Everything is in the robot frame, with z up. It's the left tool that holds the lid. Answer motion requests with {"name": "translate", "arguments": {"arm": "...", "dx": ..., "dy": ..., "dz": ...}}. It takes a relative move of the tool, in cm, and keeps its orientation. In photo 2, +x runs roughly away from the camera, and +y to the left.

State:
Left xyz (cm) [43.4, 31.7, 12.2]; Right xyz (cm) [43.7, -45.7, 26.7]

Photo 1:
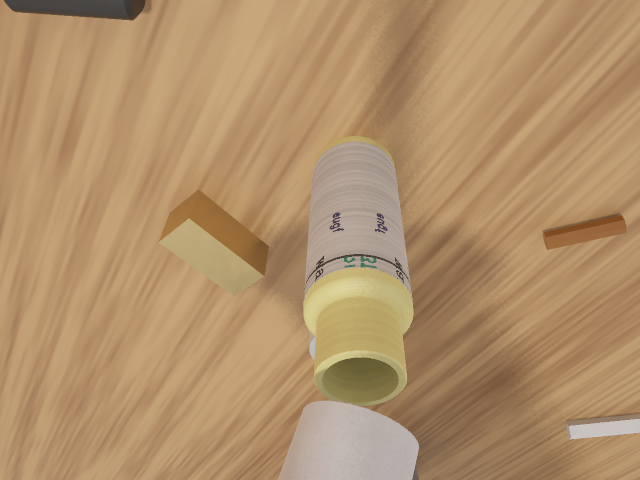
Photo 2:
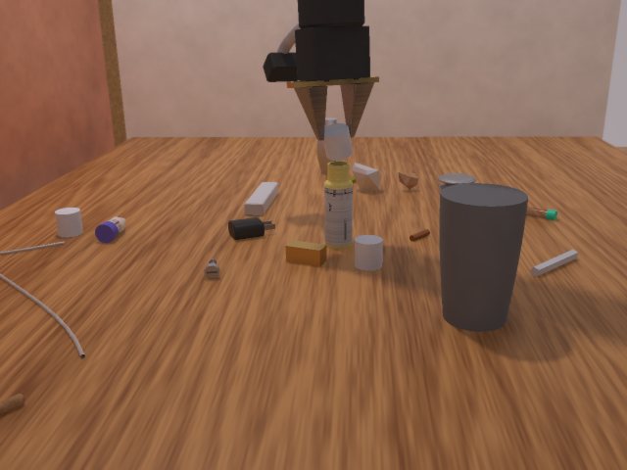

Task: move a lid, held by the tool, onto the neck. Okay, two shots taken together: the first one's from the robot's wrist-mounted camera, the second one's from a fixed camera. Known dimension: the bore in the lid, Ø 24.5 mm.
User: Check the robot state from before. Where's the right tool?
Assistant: [43.7, -45.7, 26.7]
